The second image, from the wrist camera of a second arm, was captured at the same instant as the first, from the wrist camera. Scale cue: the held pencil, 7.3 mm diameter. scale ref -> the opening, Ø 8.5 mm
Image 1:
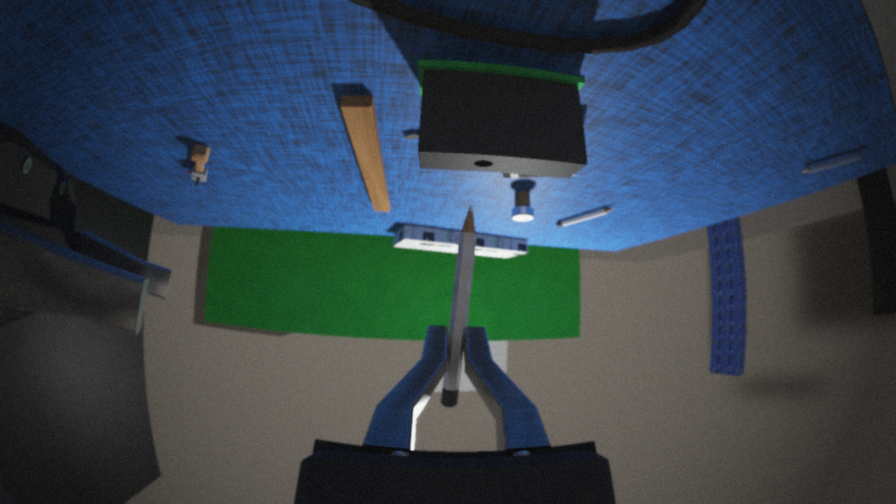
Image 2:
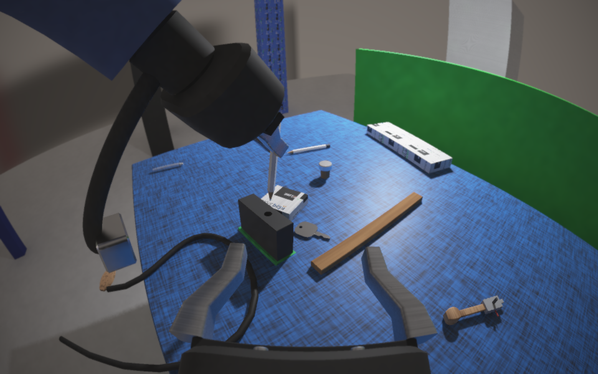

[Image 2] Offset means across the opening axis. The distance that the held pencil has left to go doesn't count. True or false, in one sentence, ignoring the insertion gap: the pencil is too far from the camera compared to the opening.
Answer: False, it is not too far from the camera.
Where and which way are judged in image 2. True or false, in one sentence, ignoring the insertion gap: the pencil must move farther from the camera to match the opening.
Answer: True, it must move farther from the camera.
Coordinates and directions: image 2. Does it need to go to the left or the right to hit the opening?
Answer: left
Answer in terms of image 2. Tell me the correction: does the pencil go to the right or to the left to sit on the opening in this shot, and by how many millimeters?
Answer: To the left, 2.8 millimeters
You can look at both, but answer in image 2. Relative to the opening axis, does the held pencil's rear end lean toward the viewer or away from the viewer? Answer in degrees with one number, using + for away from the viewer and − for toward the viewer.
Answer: -1
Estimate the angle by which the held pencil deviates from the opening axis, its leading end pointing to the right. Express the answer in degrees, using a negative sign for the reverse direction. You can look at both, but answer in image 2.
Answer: -5
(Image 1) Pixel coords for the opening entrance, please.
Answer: (483, 163)
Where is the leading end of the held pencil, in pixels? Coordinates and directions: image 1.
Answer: (471, 204)
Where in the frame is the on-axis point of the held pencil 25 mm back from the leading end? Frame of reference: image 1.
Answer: (464, 264)
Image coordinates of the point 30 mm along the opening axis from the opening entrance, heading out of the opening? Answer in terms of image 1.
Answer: (482, 232)
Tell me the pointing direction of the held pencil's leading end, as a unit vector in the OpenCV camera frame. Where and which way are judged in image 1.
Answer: [0.11, -0.99, 0.02]
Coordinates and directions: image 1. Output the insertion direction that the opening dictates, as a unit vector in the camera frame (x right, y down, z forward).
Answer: [0.03, -1.00, 0.08]
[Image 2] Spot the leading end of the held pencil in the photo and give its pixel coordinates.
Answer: (270, 200)
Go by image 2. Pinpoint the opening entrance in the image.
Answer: (268, 213)
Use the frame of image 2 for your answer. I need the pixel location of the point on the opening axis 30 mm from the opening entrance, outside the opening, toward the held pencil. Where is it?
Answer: (266, 188)
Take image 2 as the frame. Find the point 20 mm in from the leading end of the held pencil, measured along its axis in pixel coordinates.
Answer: (271, 183)
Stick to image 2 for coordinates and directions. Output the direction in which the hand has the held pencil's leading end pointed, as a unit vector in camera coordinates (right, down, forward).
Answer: [-0.12, 0.85, 0.51]
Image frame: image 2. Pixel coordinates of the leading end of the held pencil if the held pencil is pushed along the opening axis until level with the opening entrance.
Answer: (270, 216)
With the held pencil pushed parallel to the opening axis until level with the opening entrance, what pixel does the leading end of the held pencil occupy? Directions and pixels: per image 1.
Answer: (471, 162)
